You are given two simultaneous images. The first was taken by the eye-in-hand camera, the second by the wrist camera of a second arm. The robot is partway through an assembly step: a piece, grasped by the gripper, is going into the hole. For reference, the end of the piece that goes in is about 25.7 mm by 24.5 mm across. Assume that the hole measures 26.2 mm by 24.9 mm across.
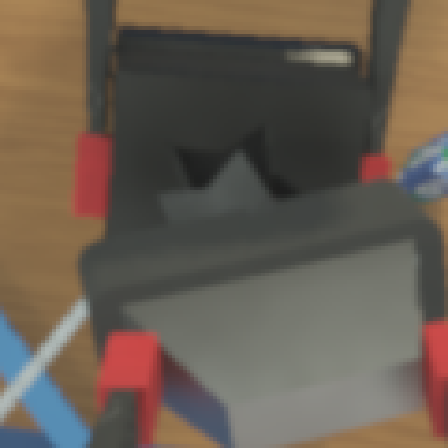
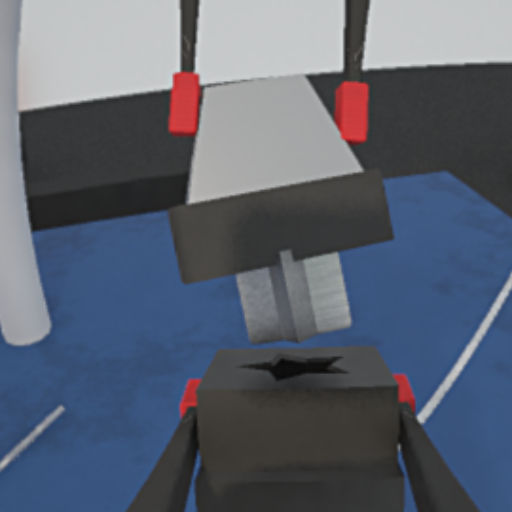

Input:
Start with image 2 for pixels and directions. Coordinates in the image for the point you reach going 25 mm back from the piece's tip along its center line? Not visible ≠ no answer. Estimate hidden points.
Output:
(282, 236)
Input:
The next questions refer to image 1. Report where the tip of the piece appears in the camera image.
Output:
(225, 221)
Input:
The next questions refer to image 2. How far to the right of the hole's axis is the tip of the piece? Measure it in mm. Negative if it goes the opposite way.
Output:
1.5
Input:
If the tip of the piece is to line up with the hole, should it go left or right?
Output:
left
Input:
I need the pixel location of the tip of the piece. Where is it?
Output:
(302, 333)
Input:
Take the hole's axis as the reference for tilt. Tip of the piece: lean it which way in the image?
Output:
Left
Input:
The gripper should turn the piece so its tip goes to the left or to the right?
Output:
So the tip goes to the left.
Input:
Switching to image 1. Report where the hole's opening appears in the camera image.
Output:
(234, 198)
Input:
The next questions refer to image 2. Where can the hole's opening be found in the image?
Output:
(296, 365)
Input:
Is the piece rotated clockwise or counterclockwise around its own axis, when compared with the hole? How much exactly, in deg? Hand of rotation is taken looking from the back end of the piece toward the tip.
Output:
14° counterclockwise
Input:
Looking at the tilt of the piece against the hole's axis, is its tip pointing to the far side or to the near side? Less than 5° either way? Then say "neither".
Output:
neither
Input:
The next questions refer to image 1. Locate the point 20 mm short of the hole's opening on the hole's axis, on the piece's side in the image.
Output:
(237, 239)
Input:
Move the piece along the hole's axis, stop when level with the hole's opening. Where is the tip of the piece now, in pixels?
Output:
(224, 205)
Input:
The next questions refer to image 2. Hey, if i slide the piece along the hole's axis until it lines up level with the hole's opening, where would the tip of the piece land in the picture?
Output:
(302, 364)
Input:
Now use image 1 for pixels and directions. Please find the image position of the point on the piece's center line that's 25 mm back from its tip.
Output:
(258, 281)
